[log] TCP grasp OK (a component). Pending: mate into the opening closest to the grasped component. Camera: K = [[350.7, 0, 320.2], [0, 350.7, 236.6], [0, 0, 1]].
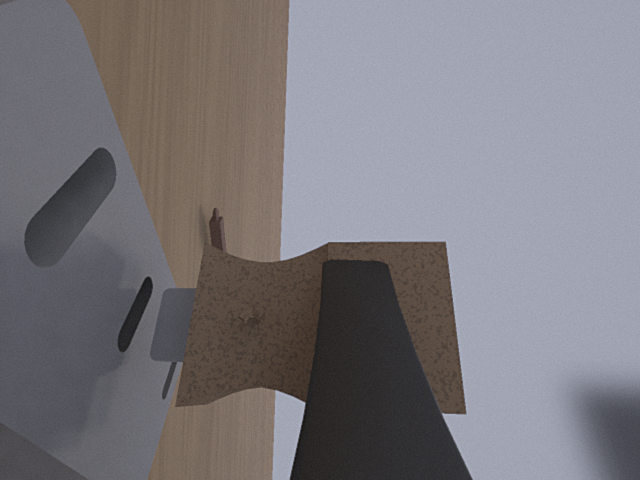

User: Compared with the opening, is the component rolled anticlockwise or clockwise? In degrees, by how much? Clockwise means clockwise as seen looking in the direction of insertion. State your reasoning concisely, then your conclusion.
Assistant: Across its tip, its midline runs from [152, 358] to [167, 290]
Matched to the opening, that would run from [146, 354] to [173, 296]
So it's rolled about 23° anticlockwise
So: 23° anticlockwise
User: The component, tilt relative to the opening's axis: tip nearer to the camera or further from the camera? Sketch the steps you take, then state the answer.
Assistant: Tip at [160, 323]
50 mm back along its center line: [357, 326]
If it were straight, that would be at [355, 328]
The difference has a component of 3.8 px nearer to the camera
At about 0.57 px/mm, that's 3.8 / 0.57 = 6.7 mm
Its tail end leans asin(6.7 / 50) = 8° that way, so its tip points further from the camera
So: further
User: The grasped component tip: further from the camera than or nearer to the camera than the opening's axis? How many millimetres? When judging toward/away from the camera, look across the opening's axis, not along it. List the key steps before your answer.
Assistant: Tip at [160, 323], opening at [136, 311]
Gap along the axis ≈ 5.2 mm
Pushed straight in, it lands at [139, 322]
Its miss has a component of 4.3 px further from the camera
Scale that way ≈ 1.83 px/mm
Offset = 4.3 / 1.83 = 2.3 mm
So: 2.3 mm further
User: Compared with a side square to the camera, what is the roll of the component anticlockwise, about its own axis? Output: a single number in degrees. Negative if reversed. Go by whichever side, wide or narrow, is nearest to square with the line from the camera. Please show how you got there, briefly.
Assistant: Across its tip, its midline runs from [152, 358] to [167, 290]
Square to the camera, that would run from [155, 358] to [164, 289]
So it's rolled about 9° clockwise
So: -9
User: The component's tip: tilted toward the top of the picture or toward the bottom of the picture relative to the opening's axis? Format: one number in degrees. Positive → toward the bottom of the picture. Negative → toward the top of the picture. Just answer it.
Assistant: 1
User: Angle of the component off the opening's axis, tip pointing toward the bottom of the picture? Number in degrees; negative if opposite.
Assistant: 1
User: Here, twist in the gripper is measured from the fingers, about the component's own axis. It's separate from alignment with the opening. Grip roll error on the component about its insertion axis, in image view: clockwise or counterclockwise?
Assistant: counterclockwise
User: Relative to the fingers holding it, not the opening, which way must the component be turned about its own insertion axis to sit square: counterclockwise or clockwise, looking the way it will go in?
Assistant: Clockwise
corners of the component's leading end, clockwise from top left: [163, 288], [171, 292], [156, 359], [148, 358]
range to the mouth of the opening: 10.1 cm
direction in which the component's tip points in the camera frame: [-1.00, 0.00, 0.09]
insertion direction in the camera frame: [-1.00, -0.04, -0.04]
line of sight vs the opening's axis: 65°
